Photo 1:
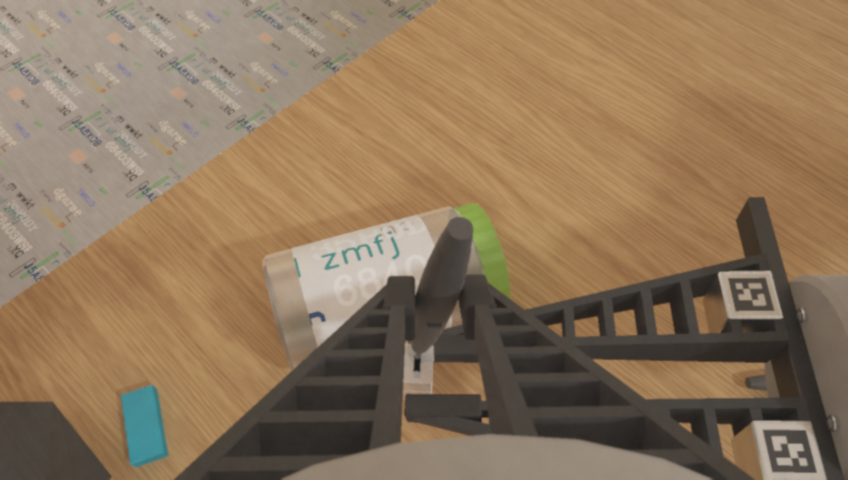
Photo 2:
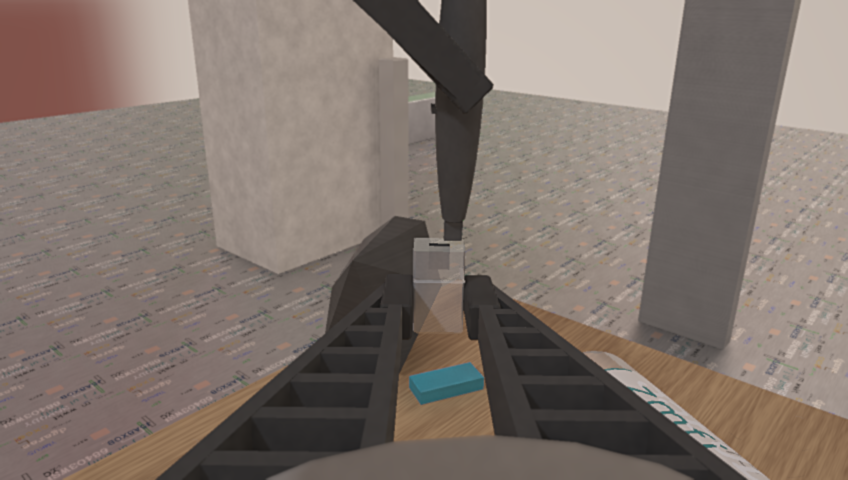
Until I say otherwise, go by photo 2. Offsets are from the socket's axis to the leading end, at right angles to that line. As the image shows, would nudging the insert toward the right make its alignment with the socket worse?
Yes
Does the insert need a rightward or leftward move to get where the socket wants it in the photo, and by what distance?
Leftward, 3 mm
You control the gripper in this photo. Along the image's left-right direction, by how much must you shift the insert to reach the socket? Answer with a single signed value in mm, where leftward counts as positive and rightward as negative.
+3 mm
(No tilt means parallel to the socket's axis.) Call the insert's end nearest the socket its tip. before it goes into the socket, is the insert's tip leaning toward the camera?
no
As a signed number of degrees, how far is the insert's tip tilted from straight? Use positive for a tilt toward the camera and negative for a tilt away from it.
-7.9°
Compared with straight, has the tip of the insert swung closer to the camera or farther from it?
farther
